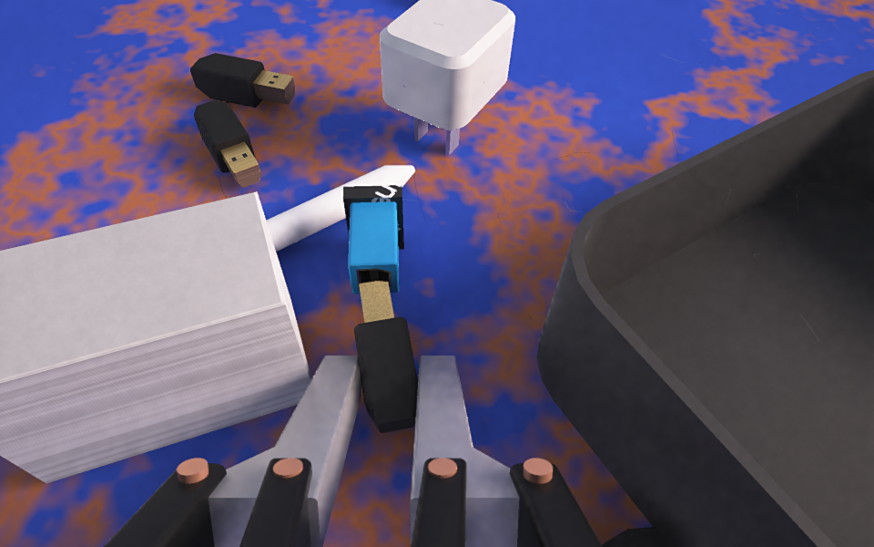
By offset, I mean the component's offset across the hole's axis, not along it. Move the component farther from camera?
No
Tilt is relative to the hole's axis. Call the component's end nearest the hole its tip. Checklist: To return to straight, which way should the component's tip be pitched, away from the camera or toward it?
The tip should be pitched 5° away from the camera.
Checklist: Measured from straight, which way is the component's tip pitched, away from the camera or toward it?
The tip is pitched 5° toward the camera.
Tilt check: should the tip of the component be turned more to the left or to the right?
right
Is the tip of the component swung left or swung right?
It's swung left.
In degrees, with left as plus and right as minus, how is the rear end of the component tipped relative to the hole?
-8°
